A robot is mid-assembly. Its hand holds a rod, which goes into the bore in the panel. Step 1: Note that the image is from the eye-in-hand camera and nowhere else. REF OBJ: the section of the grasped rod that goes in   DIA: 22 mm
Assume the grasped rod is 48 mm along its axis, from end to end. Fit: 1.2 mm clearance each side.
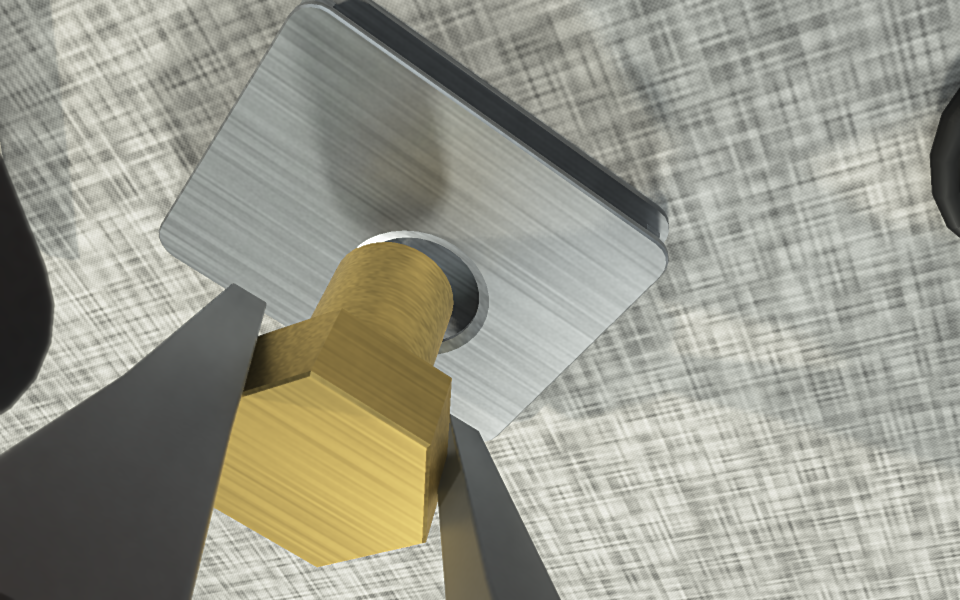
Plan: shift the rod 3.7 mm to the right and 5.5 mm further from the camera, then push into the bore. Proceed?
Yes. It's already straight, so go ahead.
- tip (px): (392, 294)
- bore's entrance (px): (414, 295)
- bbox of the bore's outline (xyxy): [351, 240, 478, 347]
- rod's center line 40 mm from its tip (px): (329, 442)
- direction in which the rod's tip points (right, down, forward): [0.17, -0.55, 0.82]
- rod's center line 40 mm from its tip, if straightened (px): (335, 446)
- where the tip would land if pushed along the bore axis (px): (403, 266)
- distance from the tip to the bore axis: 6.7 mm
